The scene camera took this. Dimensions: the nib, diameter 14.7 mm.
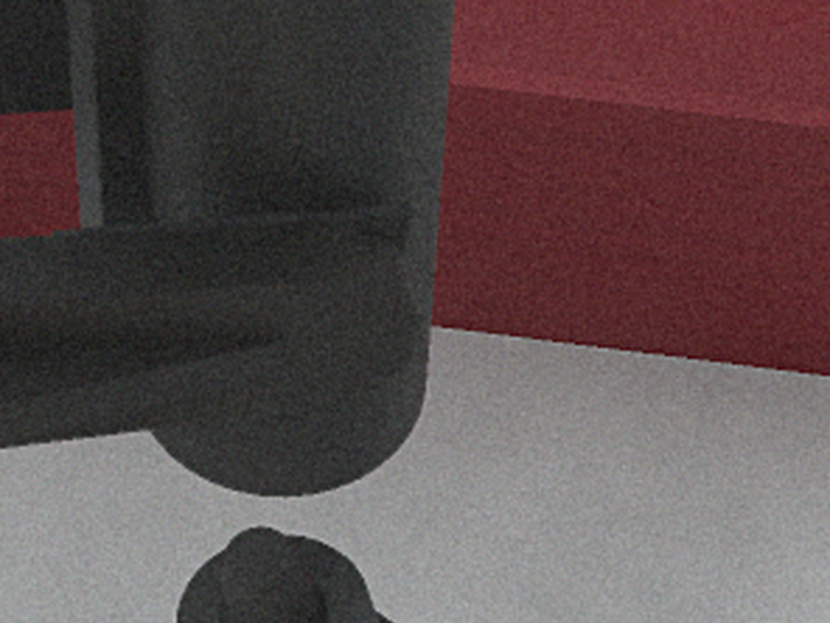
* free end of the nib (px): [257, 554]
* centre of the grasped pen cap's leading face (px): [280, 376]
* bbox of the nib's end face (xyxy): [224, 526, 291, 582]
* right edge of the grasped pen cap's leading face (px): [422, 353]
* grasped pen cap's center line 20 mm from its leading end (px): [283, 185]
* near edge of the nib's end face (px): [264, 581]
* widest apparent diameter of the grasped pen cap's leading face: 293 px
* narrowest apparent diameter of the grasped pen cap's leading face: 241 px
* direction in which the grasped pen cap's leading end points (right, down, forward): [-0.12, 0.49, 0.86]
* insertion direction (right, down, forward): [0.02, 0.52, 0.86]
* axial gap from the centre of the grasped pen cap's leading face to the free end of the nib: 14.8 mm
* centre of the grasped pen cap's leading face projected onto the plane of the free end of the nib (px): [310, 505]
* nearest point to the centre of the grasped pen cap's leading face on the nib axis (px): [225, 426]
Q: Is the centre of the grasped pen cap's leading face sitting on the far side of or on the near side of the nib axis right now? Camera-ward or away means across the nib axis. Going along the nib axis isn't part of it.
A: far side
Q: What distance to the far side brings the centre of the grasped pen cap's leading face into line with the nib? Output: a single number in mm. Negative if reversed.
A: -2.8
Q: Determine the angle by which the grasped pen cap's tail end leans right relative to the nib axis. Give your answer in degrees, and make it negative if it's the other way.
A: 8
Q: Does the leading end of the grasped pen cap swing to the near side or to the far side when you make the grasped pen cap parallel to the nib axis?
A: near side
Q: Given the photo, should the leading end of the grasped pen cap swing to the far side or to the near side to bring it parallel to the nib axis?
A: near side
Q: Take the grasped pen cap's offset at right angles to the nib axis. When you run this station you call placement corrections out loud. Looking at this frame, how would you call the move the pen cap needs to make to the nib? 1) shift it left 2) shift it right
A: 1
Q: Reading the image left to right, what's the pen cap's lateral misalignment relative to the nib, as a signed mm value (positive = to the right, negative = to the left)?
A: +4.1 mm
